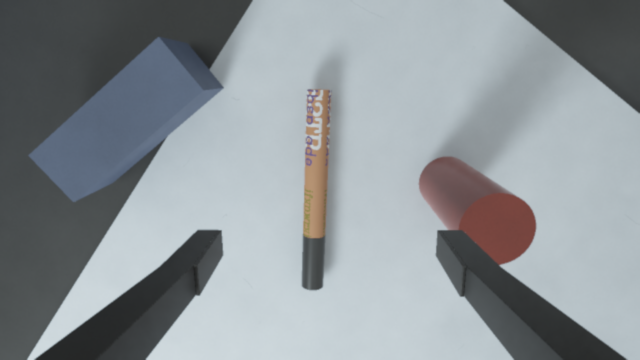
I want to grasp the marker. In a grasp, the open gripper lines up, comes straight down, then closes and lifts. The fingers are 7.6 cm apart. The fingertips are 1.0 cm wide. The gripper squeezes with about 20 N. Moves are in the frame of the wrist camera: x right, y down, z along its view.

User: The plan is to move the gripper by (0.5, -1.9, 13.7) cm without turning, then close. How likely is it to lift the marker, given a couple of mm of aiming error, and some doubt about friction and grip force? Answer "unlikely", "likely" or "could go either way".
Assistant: could go either way
